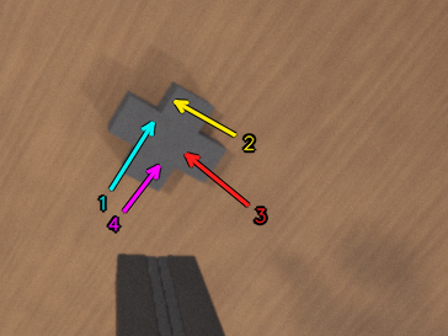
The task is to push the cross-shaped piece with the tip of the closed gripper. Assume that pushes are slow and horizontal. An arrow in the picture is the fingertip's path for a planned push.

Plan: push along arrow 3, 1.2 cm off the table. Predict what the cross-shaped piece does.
It slides along with almost no turn.
